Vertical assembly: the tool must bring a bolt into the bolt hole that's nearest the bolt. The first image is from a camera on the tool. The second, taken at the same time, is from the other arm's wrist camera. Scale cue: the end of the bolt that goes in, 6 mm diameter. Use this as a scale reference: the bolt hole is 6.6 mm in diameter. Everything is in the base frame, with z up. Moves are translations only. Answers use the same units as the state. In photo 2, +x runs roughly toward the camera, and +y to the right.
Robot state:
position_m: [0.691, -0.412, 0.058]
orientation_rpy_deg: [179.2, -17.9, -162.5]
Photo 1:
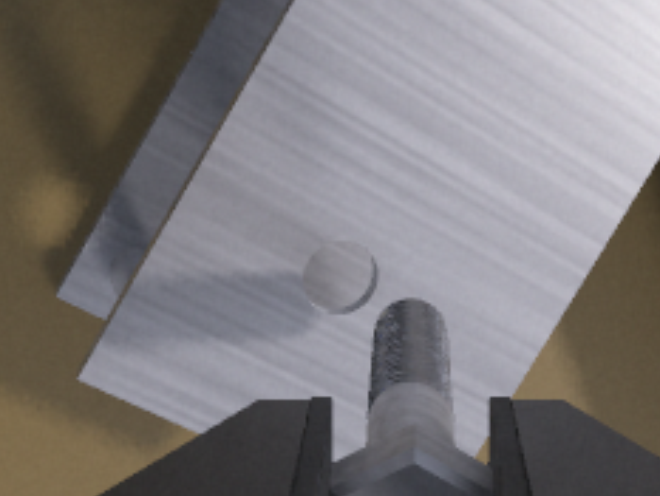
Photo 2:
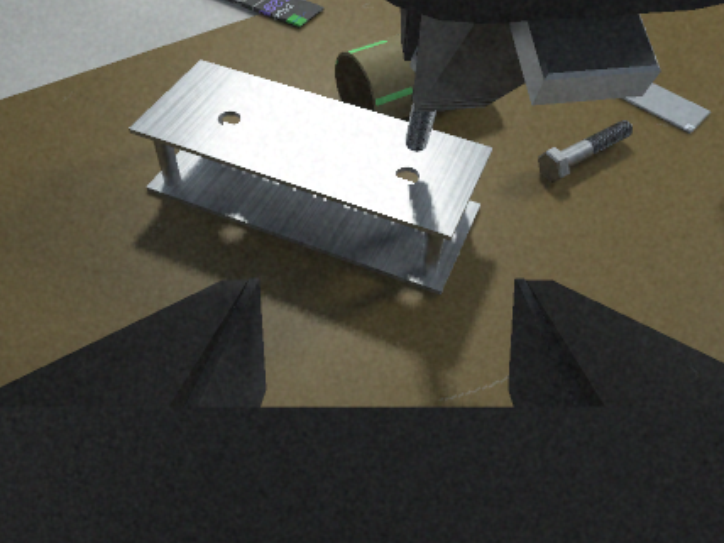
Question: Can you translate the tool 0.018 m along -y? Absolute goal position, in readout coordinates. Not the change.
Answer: [0.691, -0.430, 0.058]
